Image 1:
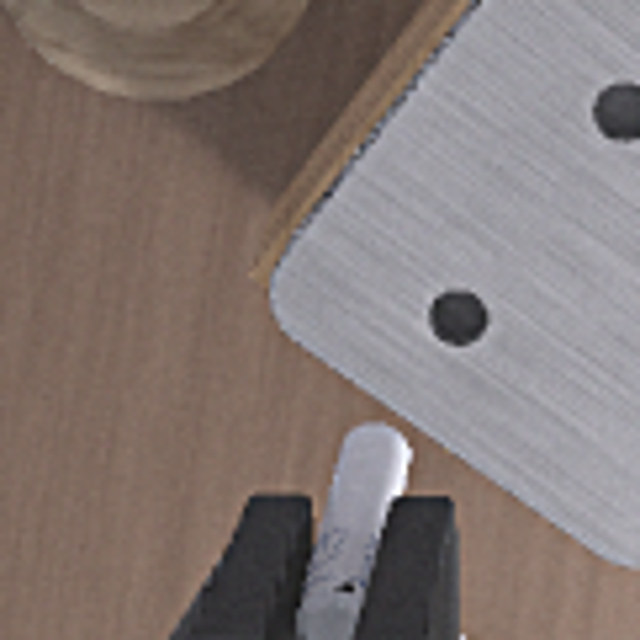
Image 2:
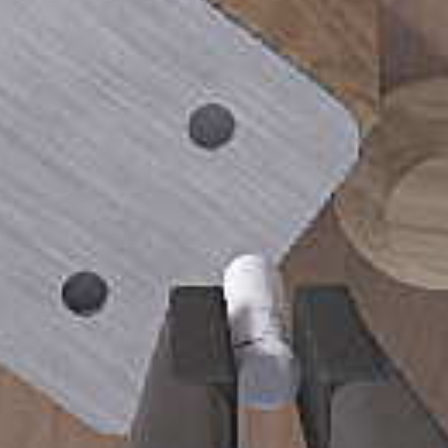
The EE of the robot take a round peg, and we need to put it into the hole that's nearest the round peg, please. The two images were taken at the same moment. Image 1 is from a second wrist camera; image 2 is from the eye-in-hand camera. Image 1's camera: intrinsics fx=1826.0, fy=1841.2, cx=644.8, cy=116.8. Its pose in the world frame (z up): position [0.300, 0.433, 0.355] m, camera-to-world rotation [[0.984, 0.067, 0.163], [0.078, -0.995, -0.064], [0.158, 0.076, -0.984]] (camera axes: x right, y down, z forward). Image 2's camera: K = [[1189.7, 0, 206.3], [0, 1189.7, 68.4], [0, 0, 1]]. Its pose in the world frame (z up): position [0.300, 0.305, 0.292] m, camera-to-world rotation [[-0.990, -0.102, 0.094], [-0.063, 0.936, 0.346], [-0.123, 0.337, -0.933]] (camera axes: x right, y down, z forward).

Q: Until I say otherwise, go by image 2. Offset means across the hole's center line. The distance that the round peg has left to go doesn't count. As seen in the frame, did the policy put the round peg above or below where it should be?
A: Below
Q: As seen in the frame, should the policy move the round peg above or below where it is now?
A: Above
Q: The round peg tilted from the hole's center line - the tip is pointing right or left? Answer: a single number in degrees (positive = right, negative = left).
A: 2
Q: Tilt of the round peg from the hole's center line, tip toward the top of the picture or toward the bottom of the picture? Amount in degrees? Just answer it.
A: 2 deg down
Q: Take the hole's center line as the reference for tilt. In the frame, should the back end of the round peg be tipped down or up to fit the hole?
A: down
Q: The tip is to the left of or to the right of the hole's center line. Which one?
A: Right
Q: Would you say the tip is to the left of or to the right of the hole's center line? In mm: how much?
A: 3.2 mm right
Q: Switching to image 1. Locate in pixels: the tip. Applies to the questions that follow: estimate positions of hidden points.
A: [376, 449]
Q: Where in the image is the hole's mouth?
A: [458, 318]
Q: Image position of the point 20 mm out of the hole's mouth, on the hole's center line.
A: [443, 376]
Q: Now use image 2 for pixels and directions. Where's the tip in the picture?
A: [252, 280]
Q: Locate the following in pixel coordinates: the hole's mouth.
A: [212, 127]
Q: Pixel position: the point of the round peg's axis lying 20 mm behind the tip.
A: [259, 331]
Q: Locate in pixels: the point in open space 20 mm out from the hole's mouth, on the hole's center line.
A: [216, 151]
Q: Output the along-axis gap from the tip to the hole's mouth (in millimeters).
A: 58.7
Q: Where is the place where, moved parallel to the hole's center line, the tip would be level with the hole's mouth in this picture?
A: [230, 175]
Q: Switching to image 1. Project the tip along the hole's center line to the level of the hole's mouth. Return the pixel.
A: [434, 259]
